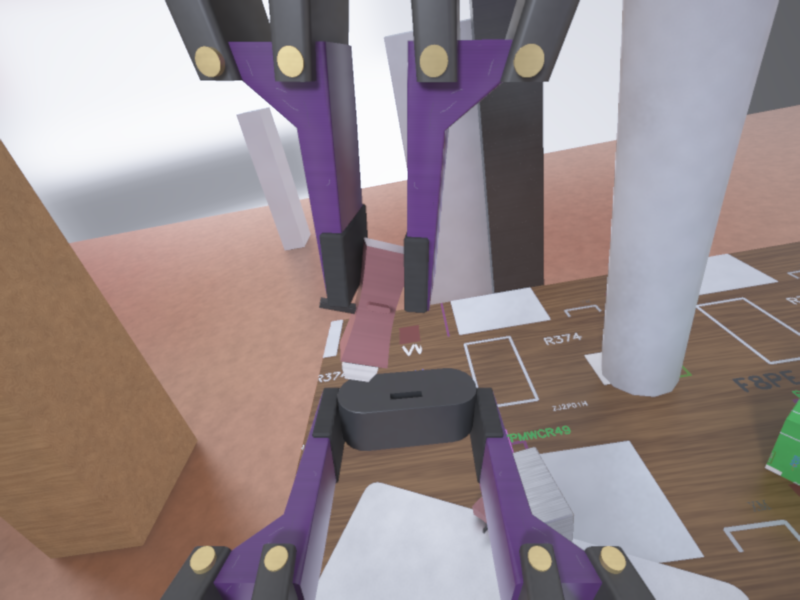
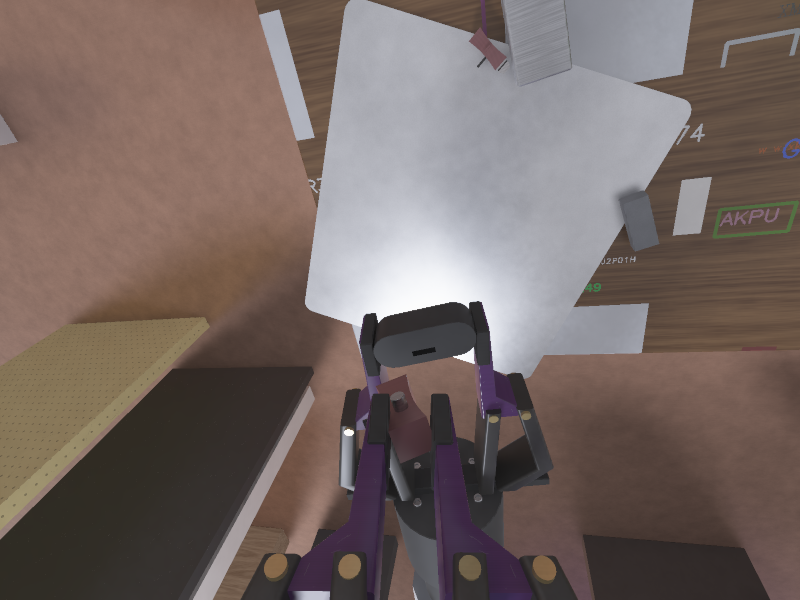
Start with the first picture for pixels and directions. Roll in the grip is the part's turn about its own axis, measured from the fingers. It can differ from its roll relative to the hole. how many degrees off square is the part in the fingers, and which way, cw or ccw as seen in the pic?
18° ccw
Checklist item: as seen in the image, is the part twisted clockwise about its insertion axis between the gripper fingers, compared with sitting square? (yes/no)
No
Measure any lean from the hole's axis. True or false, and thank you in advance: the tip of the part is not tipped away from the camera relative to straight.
True
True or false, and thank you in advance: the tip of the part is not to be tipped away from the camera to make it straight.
False
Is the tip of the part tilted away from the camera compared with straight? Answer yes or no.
no
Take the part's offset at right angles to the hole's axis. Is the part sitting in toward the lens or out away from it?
in
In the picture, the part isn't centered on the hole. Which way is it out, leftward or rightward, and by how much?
Leftward, 14 mm
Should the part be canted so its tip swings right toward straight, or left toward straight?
Right
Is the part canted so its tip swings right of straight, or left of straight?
Left
